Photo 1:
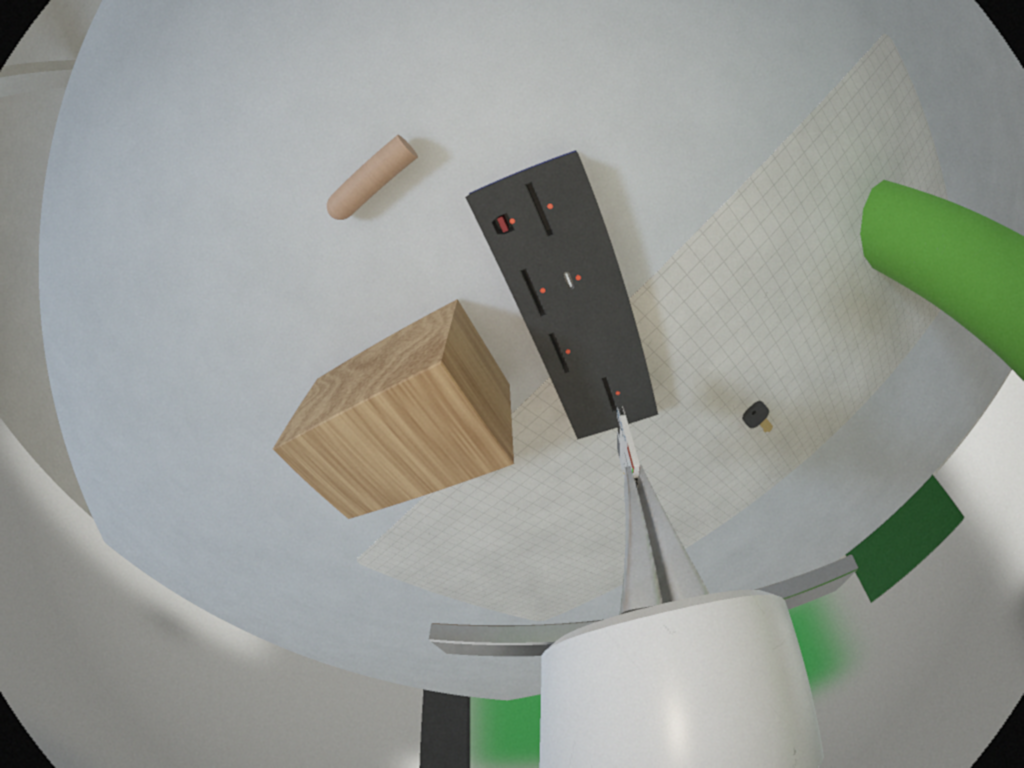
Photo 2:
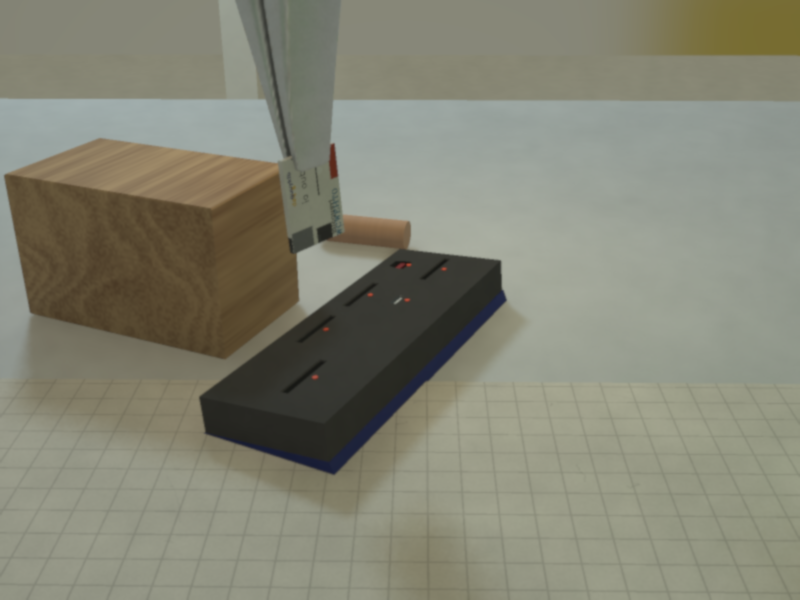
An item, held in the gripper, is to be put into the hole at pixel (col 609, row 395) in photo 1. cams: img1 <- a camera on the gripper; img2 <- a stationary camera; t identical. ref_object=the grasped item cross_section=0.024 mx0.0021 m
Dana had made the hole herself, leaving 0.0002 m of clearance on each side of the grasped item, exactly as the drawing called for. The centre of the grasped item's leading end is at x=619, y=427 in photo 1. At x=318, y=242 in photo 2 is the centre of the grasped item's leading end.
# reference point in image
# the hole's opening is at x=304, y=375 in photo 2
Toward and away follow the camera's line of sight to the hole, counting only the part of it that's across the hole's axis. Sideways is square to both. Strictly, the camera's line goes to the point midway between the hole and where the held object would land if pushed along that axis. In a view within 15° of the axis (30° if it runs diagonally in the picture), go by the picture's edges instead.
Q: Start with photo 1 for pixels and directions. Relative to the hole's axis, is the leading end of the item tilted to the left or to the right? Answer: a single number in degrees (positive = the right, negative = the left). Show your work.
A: Leading end at x=619, y=427
20 mm back along its center line: x=628, y=462
If it were straight, that would be at x=628, y=462
The difference has a component of 0.1 px to the right
At about 2.58 px/mm, that's 0.1 / 2.58 = 0.0 mm
Its tail end leans asin(0.0 / 20) = 0° that way
Final answer: 0
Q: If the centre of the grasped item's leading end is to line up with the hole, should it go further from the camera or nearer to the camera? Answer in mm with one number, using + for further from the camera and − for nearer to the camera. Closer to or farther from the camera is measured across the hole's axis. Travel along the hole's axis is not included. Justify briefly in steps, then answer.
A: Photo 1: leading end at x=619, y=427, hole at x=609, y=395
Photo 2: leading end at x=318, y=242, hole at x=304, y=375
Let g be the gap along the axis, d the offset away from photo 1's camera, and s the offset to the right in photo 1
s ≈ 0.4 mm
In photo 1 it looks 14.5 mm out along the axis: 0.63 g + 0.78 d = 14.5
In photo 2 it looks 44.4 mm out along the axis: 0.89 g - 0.36 d - 0.28 s = 44.4
Solving: g = 43.4 mm, d = -16.4 mm
Final answer: 16.4
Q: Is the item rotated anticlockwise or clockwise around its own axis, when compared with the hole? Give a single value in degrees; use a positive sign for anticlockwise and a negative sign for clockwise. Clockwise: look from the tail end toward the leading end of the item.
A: -14
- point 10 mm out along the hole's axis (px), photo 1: x=613, y=406
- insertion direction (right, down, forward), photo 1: [0.04, -0.57, 0.82]
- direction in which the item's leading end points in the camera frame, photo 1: [0.03, -0.58, 0.81]
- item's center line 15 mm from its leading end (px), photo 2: x=312, y=200
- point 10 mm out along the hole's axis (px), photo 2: x=300, y=350
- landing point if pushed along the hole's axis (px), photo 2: x=331, y=355
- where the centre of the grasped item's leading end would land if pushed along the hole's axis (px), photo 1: x=603, y=371
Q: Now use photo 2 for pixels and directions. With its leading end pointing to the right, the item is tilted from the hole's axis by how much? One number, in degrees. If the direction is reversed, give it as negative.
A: 0
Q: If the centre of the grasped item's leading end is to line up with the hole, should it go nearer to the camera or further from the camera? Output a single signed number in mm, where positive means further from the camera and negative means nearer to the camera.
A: -12.9
